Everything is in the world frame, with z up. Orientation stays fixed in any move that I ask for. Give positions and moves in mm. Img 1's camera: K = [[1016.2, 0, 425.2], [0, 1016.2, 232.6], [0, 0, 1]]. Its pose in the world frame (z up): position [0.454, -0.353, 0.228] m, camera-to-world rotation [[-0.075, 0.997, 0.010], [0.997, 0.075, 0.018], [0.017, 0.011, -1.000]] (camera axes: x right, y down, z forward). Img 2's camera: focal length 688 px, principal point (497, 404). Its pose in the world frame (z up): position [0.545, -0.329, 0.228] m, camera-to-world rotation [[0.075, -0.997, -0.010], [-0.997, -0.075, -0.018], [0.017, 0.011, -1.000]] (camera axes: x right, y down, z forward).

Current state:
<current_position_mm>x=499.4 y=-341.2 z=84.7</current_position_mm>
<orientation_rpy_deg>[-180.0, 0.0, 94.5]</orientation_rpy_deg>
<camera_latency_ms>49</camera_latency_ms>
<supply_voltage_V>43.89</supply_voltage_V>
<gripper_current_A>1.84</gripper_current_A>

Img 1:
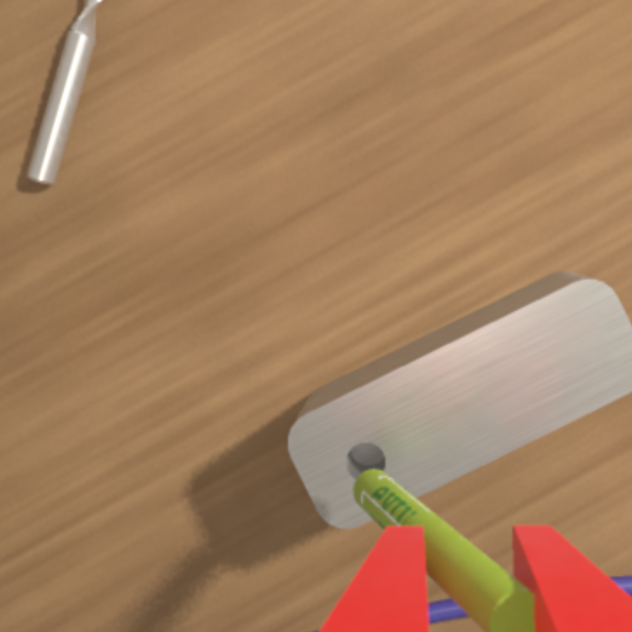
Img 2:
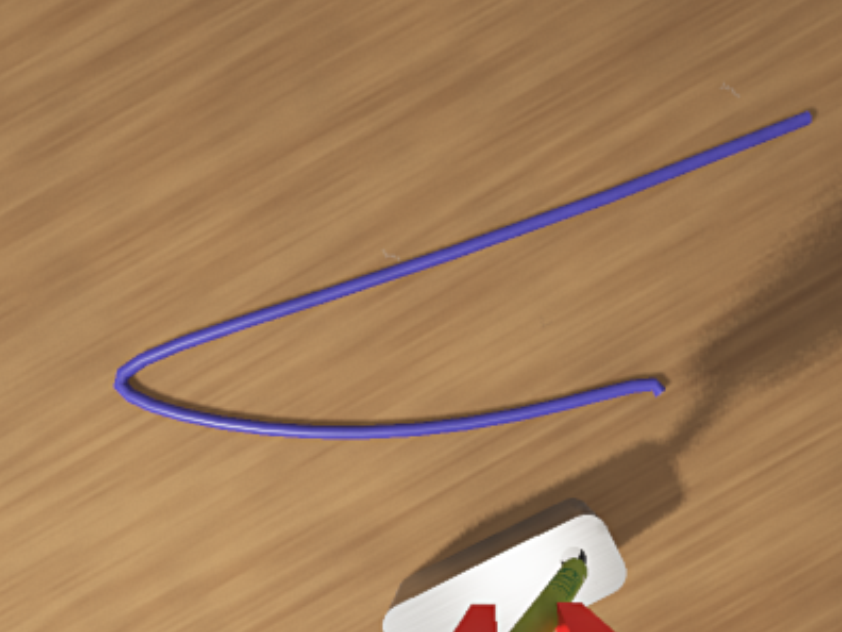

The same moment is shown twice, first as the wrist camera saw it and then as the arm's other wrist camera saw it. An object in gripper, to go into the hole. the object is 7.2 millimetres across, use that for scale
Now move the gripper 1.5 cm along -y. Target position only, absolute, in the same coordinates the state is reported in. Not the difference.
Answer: x=499.4 y=-356.2 z=84.7

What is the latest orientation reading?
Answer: [-180.0, 0.0, 94.5]
